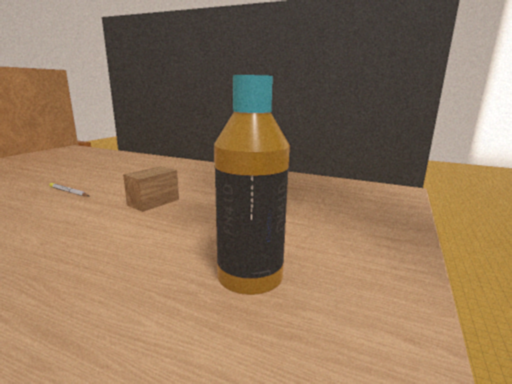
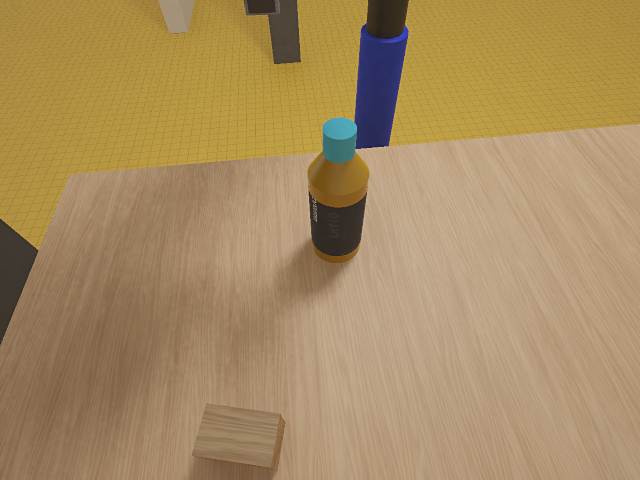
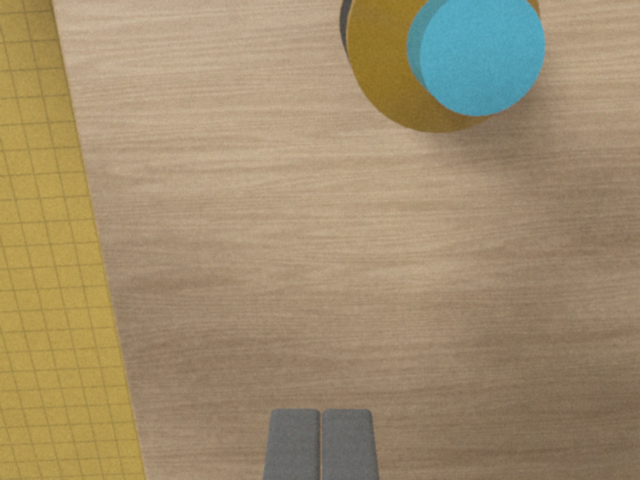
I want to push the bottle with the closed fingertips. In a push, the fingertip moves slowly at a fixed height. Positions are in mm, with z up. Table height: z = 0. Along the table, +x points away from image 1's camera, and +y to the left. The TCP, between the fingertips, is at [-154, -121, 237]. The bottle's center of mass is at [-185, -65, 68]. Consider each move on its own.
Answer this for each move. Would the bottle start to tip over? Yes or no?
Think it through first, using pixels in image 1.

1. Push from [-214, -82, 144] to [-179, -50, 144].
Center of mass: [251, 201]
Path: [278, 106] to [232, 102]
The push is 144 mm up, and the edge of the base is 28 mm past the center of mass.
Tipping takes table friction over about 0.2, and most tables have more.
Answer: Yes

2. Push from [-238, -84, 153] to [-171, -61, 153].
Center of mass: [251, 201]
Path: [285, 92] to [247, 89]
The push is 153 mm up, and the edge of the base is 28 mm past the center of mass.
Tipping takes table friction over about 0.2, and most tables have more.
Answer: Yes
